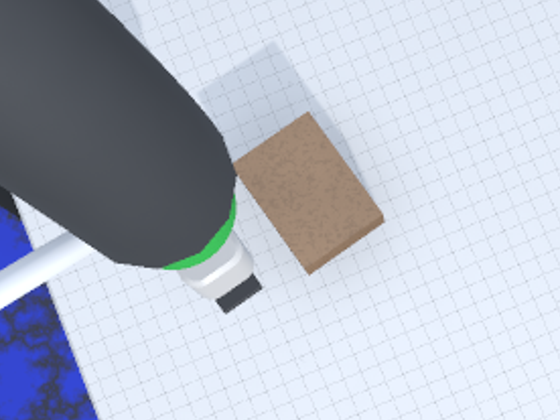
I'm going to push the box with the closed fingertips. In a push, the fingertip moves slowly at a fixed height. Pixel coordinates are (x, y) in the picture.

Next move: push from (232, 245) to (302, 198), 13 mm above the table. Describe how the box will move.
It slides along with almost no turn.
